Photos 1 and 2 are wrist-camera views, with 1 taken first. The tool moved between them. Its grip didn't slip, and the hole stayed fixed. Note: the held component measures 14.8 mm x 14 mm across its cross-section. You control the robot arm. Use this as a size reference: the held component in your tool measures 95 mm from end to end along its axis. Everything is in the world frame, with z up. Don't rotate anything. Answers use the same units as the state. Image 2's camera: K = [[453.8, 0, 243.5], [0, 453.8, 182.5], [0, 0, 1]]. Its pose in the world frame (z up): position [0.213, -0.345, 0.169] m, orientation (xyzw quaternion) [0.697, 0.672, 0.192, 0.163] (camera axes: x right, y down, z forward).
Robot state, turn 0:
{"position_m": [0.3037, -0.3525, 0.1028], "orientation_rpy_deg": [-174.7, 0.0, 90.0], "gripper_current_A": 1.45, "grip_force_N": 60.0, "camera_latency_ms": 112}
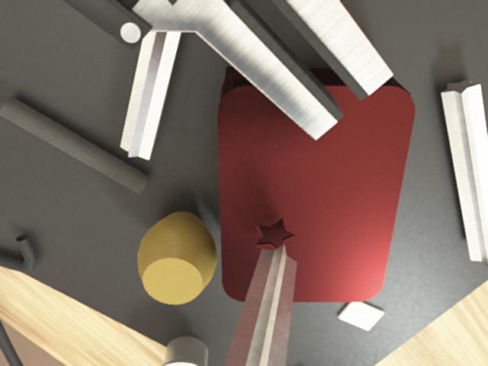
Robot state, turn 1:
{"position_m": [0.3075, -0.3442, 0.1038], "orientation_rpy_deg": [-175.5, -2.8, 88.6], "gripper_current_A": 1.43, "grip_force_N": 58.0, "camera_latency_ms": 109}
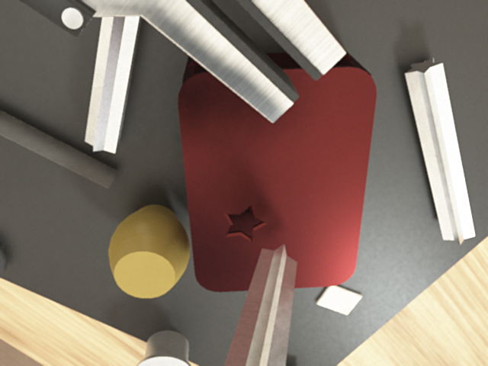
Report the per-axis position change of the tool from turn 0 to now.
[0.0038, 0.0083, 0.0010]
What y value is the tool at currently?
-0.3442 m
